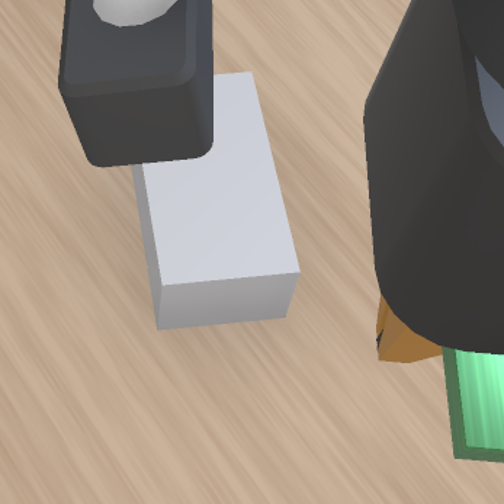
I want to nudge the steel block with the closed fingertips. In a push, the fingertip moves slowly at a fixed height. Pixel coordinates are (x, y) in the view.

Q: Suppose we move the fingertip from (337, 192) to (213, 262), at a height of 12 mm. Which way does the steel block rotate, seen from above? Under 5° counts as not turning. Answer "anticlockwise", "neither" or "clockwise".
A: clockwise
